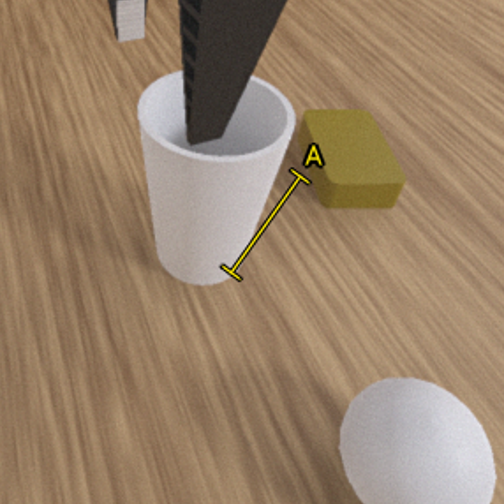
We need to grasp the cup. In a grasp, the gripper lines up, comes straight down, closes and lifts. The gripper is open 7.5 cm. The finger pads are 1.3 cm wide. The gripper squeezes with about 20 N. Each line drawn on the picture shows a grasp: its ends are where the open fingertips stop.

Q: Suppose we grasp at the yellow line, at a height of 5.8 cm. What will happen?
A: A finger catches its edge, and pushes it aside.
